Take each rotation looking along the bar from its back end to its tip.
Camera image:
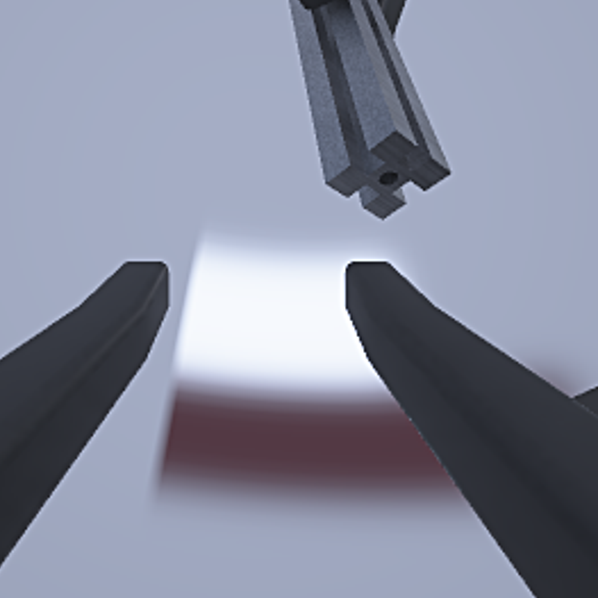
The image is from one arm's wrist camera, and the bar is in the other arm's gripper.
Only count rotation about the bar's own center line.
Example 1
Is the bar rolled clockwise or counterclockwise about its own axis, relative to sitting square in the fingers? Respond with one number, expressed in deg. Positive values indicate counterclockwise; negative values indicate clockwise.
-13
